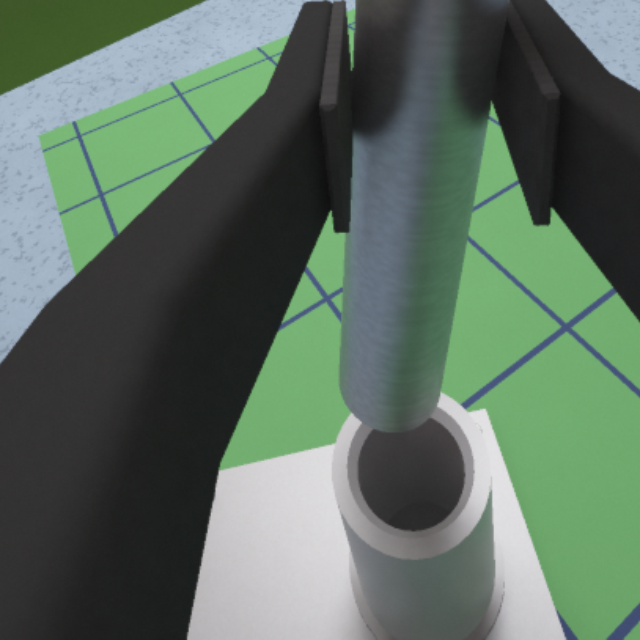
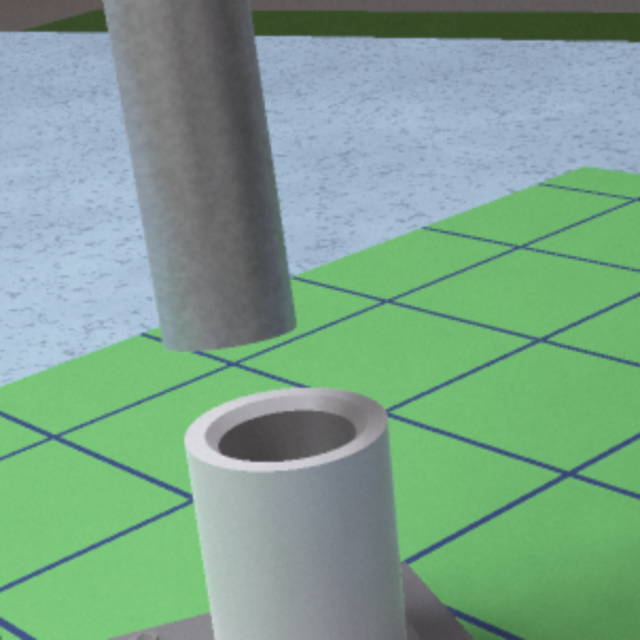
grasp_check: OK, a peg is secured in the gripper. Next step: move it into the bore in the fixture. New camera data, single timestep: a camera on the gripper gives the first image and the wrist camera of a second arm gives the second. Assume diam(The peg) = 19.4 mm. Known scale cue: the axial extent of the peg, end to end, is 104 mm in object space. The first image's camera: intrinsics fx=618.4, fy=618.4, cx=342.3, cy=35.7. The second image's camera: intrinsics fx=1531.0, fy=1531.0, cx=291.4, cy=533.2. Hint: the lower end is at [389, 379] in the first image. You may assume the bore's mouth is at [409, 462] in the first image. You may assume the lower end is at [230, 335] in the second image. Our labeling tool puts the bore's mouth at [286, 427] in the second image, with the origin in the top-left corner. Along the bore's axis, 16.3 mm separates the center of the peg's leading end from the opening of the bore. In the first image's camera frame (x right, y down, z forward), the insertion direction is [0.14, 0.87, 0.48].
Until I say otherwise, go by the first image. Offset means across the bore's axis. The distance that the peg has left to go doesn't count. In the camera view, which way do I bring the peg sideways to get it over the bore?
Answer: To the right

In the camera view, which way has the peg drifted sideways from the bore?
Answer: To the left

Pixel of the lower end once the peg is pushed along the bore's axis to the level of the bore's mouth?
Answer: [397, 427]

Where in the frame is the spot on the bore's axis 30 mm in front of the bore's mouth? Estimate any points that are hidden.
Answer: [394, 368]

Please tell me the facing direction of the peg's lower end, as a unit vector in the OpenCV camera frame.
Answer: [-0.03, 0.88, 0.48]

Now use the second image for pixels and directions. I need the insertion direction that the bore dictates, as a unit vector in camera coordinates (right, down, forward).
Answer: [0.11, 0.88, 0.46]

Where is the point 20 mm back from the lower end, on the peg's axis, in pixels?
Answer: [207, 194]

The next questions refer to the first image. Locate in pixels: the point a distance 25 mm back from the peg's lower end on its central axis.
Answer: [399, 290]

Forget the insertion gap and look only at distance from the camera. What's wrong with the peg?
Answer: Too far from the camera.

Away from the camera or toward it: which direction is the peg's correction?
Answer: Toward the camera.

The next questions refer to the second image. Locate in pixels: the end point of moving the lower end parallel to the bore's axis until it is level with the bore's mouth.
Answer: [244, 439]

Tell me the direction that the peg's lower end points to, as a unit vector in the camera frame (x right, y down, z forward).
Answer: [0.15, 0.94, 0.30]

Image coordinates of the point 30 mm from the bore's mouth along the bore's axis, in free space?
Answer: [262, 232]

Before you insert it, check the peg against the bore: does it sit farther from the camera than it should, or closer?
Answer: Closer

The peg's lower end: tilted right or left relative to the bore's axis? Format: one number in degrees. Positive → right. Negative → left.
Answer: 2

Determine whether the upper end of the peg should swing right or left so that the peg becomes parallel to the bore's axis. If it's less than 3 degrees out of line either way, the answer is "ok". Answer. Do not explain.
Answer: ok
